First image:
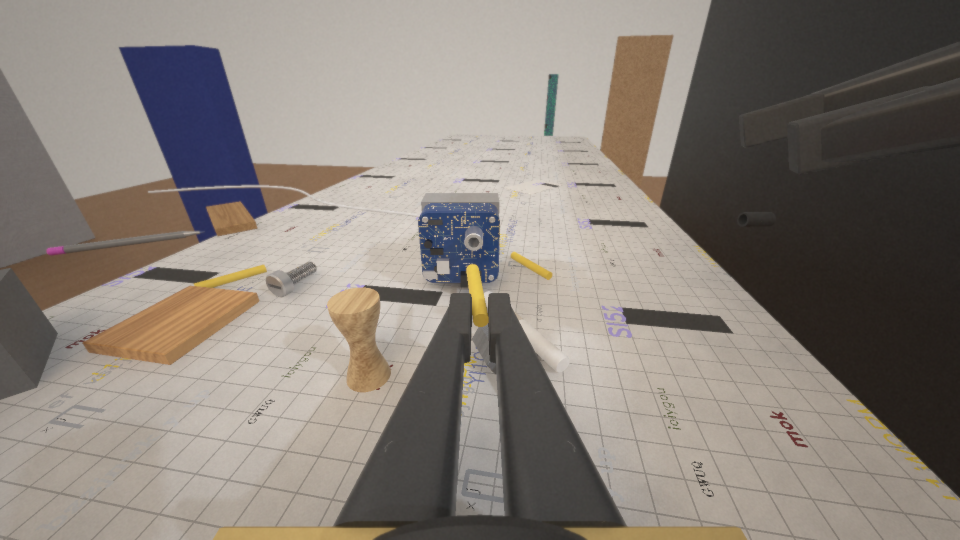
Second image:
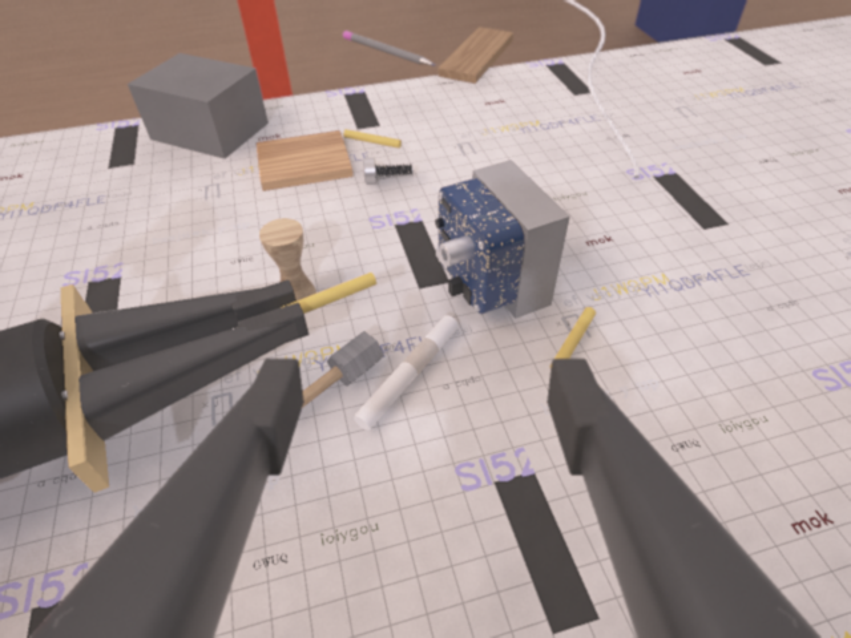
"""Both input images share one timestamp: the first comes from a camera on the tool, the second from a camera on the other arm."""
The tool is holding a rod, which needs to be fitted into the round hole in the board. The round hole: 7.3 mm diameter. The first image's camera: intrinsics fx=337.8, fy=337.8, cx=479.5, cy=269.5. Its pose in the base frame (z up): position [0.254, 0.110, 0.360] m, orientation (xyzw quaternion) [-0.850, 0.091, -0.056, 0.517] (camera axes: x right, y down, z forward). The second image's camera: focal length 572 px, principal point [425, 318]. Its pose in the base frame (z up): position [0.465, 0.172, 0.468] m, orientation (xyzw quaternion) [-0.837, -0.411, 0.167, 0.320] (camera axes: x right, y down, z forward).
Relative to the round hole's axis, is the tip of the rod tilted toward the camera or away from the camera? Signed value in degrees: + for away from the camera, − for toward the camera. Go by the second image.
4
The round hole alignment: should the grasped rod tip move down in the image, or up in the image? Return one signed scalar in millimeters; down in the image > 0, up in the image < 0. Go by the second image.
-0.1
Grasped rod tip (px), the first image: [472, 269]
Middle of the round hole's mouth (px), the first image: [473, 242]
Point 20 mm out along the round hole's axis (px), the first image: [473, 255]
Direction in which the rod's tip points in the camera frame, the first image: [-0.10, -0.46, 0.89]
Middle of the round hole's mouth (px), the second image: [444, 255]
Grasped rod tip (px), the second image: [373, 278]
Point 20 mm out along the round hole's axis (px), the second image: [408, 266]
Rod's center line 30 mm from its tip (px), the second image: [317, 301]
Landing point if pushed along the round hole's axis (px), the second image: [444, 255]
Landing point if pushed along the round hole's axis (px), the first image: [473, 242]
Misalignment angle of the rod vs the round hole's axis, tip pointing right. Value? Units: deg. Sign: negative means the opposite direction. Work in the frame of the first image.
-5
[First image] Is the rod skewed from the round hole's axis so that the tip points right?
No
